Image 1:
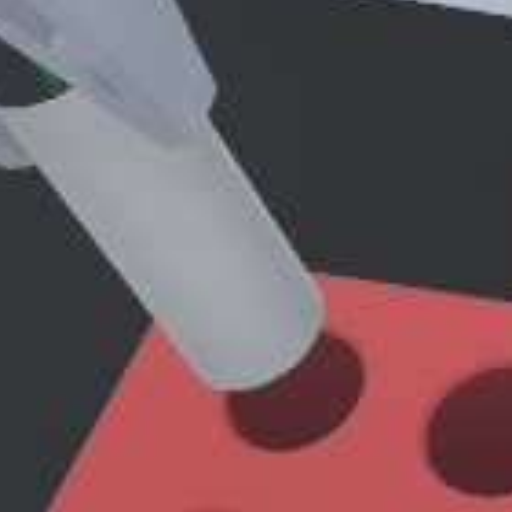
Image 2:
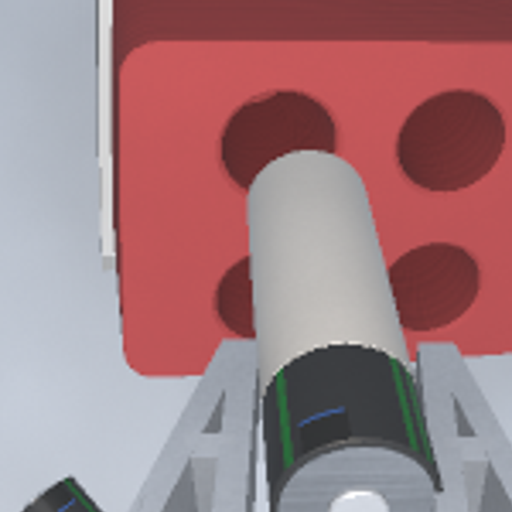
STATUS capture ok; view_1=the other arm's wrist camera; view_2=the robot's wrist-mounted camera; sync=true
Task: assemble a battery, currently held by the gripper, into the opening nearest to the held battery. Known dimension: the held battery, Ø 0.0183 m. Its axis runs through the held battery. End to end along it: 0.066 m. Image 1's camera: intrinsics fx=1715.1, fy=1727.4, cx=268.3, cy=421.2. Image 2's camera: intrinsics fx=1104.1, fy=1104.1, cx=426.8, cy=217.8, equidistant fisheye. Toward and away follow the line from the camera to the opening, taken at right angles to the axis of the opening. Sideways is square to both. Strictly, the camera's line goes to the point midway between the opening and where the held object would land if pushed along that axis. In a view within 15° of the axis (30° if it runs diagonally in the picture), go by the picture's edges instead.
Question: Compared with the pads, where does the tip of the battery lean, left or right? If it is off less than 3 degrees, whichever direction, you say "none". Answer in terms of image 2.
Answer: Left

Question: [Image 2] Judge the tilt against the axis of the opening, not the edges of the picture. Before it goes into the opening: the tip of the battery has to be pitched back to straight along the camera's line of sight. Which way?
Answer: Toward the lens

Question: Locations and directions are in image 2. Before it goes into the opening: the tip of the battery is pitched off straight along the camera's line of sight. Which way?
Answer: Away from the lens

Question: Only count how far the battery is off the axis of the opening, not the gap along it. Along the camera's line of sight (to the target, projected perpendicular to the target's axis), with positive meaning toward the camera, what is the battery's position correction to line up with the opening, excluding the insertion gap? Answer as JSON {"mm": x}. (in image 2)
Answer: {"mm": 3}

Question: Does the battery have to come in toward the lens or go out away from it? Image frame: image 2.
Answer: in

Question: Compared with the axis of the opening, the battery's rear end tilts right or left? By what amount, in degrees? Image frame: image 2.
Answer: Left, 6 degrees
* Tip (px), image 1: [258, 332]
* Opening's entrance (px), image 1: [292, 386]
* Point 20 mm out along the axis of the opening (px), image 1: [238, 291]
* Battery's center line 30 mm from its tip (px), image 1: [141, 166]
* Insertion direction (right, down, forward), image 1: [0.34, 0.56, 0.76]
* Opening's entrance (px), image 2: [280, 147]
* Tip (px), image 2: [307, 203]
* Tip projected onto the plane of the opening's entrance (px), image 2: [290, 159]
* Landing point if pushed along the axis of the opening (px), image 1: [297, 401]
